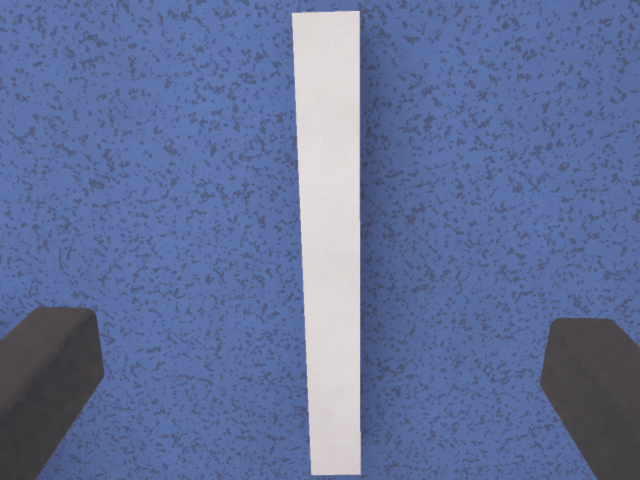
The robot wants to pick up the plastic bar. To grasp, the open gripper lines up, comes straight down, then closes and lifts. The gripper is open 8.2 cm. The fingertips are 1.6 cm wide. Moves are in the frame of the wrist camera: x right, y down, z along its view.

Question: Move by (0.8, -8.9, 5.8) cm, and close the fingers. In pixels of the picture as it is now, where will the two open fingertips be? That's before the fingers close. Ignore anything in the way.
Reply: (209, 1) and (490, 5)

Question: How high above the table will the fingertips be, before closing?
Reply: 0.6 cm

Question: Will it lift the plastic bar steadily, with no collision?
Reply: Yes
